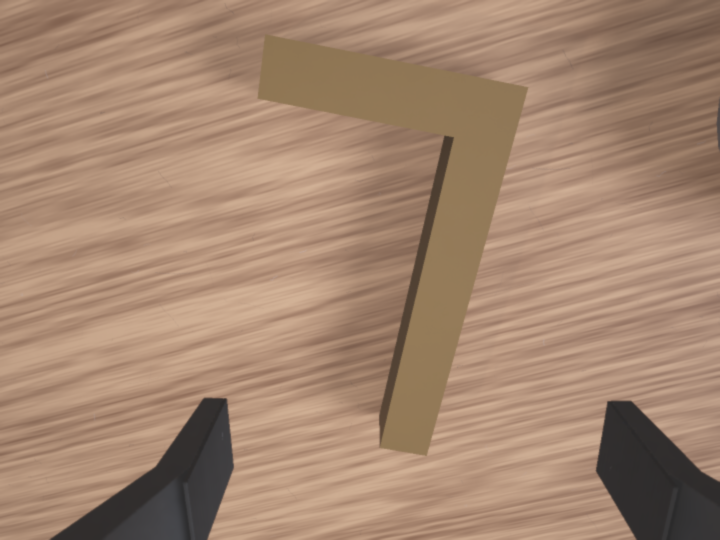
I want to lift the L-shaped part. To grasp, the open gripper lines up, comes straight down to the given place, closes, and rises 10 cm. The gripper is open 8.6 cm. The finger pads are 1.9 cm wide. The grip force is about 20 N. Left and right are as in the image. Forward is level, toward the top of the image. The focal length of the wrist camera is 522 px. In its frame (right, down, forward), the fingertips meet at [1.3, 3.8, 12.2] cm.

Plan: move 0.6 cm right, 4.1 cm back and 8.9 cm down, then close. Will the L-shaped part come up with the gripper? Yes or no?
Yes

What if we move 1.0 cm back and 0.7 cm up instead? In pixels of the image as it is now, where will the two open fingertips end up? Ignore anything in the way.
[226, 489] and [607, 493]

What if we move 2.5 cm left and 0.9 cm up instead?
[106, 457] and [500, 461]
